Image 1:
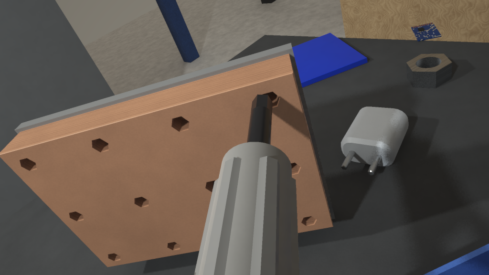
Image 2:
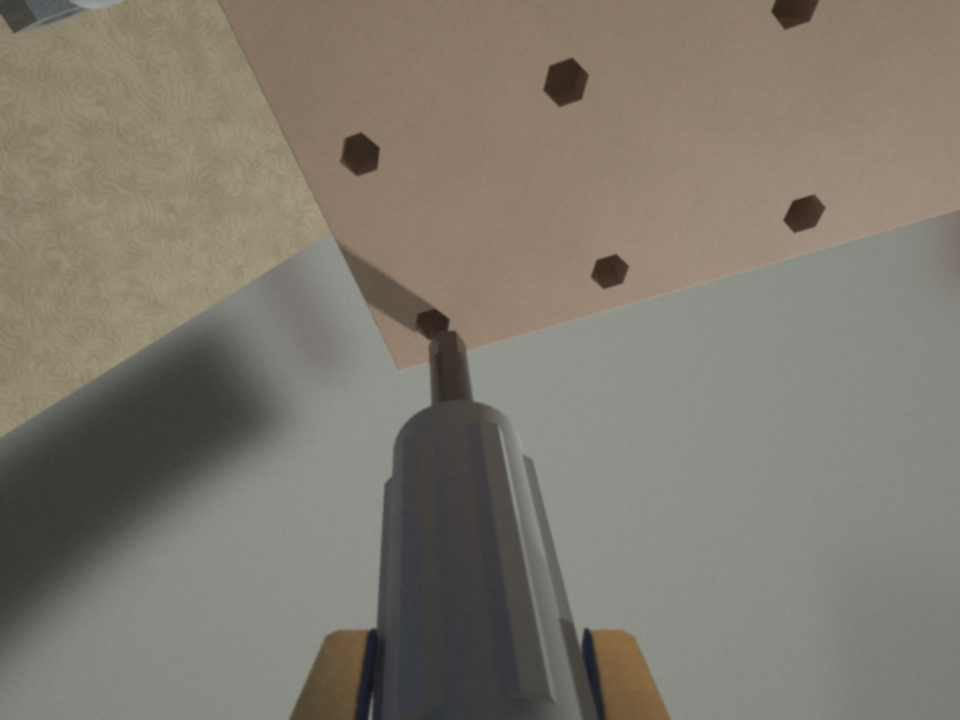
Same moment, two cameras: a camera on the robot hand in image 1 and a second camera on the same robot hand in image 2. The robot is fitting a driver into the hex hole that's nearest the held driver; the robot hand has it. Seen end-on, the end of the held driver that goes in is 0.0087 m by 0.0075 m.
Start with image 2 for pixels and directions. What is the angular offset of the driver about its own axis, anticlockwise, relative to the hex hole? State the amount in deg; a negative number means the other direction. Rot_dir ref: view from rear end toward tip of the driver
-18

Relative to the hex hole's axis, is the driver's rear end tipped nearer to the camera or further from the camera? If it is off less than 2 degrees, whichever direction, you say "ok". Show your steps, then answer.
Tip at [446, 343]
50 mm back along its center line: [461, 490]
If it were straight, that would be at [441, 501]
The difference has a component of 11.8 px nearer to the camera
At about 4.22 px/mm, that's 11.8 / 4.22 = 2.8 mm
Its rear end leans asin(2.8 / 50) = 3° that way, so its tip points further from the camera
So: nearer

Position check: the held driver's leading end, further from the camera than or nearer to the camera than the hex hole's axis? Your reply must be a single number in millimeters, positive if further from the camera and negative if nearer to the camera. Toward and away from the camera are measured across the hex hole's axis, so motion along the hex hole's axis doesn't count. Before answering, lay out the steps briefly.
Image 2: tip at [446, 343], hex hole at [432, 324]
Image 1: tip at [262, 101], hex hole at [269, 100]
Let g be the gap along the axis, d the offset away from image 2's camera, and s the offset to the right in image 2
s ≈ 3.7 mm
In image 2 it looks 4.2 mm out along the axis: 0.51 g + 0.86 d - 0.02 s = 4.2
In image 1 it looks 0.2 mm out along the axis: 0.51 g - 0.85 d - 0.16 s = 0.2
Solving: g = 4.9 mm, d = 2.0 mm
So: 2.0

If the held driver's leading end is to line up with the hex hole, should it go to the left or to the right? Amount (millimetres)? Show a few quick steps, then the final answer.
Tip at [446, 343], hex hole at [432, 324]
Gap along the axis ≈ 4.9 mm
Pushed straight in, it lands at [447, 332]
Its miss has a component of 15.2 px to the right
Scale that way ≈ 4.16 px/mm
Offset = 15.2 / 4.16 = 3.7 mm
So: left, 3.7 mm

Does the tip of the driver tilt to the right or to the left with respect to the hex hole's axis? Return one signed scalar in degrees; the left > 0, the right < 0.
4

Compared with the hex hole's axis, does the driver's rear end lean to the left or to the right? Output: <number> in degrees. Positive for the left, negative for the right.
-4
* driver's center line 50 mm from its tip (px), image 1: [254, 191]
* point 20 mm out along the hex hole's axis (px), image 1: [271, 126]
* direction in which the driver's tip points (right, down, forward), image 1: [0.09, -0.63, 0.77]
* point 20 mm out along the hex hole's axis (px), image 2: [428, 372]
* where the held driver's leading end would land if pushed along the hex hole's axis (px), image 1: [262, 95]

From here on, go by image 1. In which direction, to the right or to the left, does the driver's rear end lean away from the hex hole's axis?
left
